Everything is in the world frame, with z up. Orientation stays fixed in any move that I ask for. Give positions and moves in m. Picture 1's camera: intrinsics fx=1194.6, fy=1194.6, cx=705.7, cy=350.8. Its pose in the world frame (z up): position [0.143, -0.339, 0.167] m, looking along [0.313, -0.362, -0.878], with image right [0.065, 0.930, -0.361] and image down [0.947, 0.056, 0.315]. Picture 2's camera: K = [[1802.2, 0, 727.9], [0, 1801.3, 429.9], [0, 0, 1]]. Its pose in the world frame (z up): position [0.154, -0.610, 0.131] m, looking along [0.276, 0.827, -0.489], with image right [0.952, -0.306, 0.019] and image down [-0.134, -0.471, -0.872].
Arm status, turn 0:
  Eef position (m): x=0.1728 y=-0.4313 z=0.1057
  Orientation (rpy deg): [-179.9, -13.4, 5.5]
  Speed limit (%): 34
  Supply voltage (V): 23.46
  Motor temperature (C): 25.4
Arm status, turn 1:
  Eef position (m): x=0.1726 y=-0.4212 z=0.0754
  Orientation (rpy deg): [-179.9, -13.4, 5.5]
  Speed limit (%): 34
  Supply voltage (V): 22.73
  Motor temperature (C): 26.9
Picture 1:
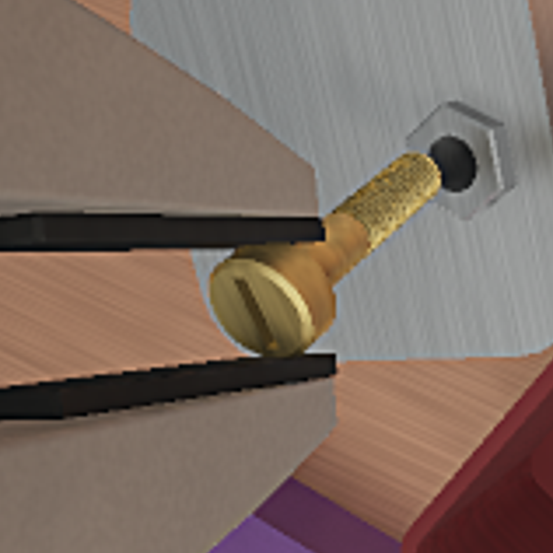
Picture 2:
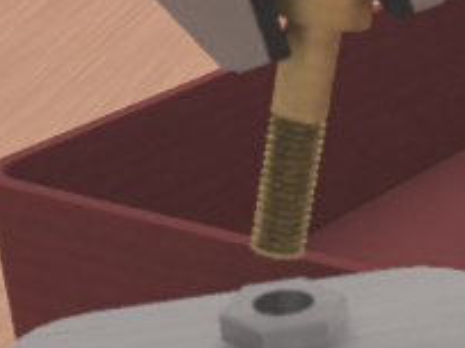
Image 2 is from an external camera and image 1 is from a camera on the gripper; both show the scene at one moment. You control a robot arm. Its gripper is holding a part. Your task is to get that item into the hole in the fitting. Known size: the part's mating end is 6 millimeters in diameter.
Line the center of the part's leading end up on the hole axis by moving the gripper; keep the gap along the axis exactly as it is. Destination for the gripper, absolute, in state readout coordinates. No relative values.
x=0.1726 y=-0.4210 z=0.0754

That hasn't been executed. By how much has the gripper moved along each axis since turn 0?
x=-0.0002 y=0.0101 z=-0.0303

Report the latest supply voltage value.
22.73 V
